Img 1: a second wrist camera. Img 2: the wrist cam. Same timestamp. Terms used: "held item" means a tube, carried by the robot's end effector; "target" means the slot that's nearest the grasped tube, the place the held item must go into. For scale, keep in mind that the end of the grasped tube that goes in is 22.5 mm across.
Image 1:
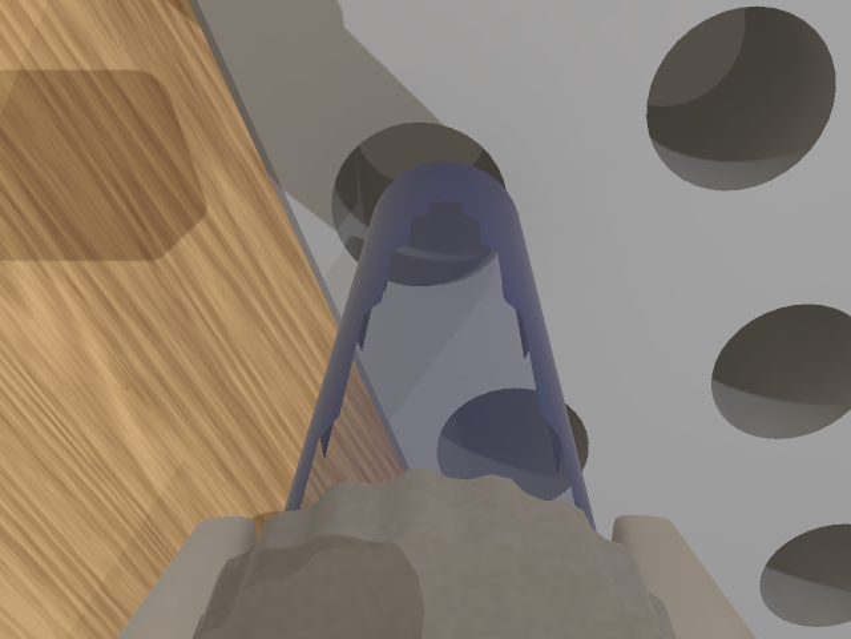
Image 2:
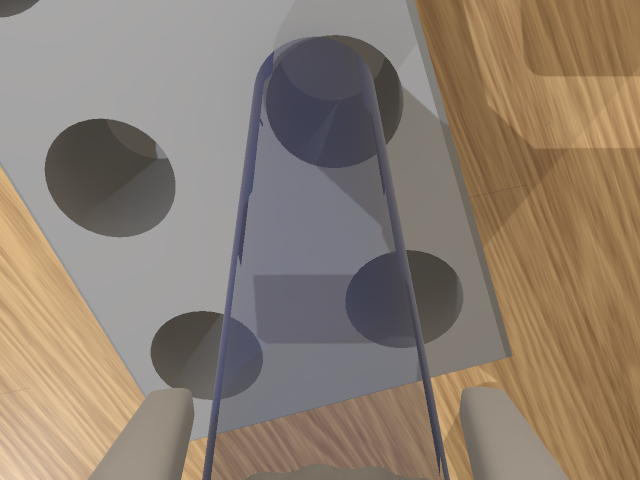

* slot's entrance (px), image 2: (334, 104)
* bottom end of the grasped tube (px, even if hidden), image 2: (314, 93)
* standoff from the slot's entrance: 2.6 mm
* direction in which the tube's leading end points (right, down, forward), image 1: [0.03, -0.37, 0.93]

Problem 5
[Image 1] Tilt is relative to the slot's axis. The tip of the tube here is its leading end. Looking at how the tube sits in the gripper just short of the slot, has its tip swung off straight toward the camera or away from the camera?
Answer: Its tip has swung 8° away from the camera.

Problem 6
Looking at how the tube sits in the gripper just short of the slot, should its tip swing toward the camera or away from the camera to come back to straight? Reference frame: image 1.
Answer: Its tip should swing 8° toward the camera.
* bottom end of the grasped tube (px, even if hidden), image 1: (445, 234)
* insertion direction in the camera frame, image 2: [0.00, -0.49, 0.87]
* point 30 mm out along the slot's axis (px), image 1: (417, 303)
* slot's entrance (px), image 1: (419, 208)
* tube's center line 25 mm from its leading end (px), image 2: (316, 161)

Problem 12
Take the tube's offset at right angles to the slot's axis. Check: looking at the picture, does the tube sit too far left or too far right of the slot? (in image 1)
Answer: Too far right

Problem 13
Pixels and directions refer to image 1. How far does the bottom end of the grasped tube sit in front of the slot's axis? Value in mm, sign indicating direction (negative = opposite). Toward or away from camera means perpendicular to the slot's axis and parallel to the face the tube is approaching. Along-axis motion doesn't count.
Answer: -3.1

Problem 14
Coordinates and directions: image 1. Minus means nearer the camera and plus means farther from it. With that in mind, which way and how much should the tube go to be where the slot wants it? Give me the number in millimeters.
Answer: -3.1 mm
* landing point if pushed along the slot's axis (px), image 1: (445, 227)

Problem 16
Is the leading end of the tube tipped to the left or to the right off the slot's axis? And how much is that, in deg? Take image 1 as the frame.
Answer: right, 1 deg
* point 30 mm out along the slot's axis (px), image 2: (337, 167)
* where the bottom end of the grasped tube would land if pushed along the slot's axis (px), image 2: (314, 89)
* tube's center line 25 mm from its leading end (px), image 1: (444, 291)

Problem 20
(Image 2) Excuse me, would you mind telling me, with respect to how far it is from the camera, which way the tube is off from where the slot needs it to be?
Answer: Too near the camera

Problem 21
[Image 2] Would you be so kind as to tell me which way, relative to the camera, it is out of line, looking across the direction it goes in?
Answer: Toward the camera

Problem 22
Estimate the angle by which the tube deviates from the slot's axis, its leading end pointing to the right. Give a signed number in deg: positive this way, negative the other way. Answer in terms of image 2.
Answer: -1
